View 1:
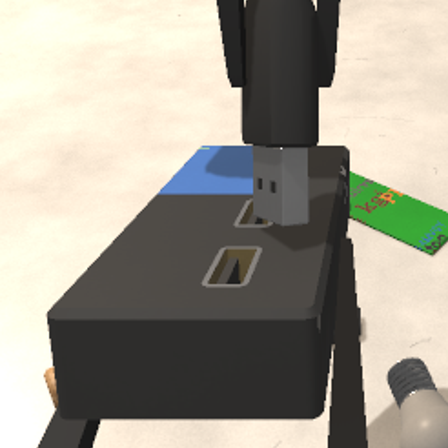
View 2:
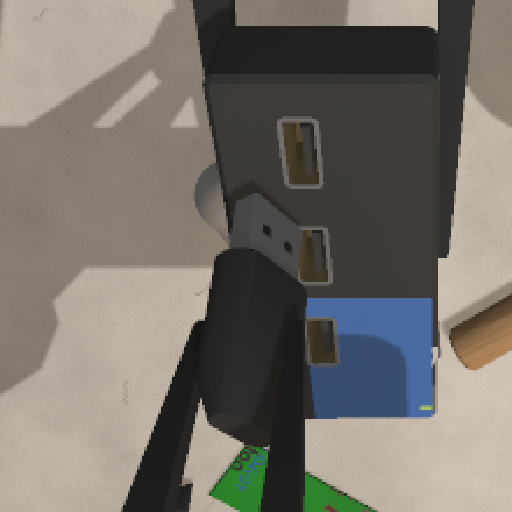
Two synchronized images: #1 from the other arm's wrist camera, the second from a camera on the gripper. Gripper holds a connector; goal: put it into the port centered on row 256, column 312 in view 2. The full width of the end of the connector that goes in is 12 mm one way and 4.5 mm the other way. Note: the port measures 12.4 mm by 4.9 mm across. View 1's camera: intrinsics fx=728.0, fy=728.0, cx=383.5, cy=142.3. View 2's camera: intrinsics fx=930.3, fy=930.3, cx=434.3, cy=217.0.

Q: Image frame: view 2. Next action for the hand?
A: Swing the connector's back end 2.6 deg left and 11.3 deg towards the camera, pivoting on its tip. Twist it 31.6 deg clockwise, as seen from its back end. Move the connector 0.008 m right and 0.011 m away from the camera. Then push it straight in.

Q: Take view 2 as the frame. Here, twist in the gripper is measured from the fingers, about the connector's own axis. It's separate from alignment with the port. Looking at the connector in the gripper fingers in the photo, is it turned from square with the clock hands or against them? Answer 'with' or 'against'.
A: against
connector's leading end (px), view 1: (280,220)
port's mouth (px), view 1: (258,212)
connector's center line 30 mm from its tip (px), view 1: (278,30)
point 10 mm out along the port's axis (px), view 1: (256,158)
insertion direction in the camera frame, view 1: [0.00, 0.97, 0.26]
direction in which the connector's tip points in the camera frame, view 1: [0.00, 1.00, 0.06]
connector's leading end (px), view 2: (270,215)
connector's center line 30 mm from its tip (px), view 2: (249,379)
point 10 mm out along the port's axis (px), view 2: (306,297)
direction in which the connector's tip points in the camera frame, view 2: [-0.01, -0.79, 0.61]
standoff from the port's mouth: 0.003 m
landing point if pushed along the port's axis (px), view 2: (272,202)
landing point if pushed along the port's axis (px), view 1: (280,239)

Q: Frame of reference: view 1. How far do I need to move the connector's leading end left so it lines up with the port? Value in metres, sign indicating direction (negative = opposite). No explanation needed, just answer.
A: 0.003

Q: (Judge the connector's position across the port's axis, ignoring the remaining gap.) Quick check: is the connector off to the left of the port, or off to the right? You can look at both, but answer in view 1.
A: It's off to the right.

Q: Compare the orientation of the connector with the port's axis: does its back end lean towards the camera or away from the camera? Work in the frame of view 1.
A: away

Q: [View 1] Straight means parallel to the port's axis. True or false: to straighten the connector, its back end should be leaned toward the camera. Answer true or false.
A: true
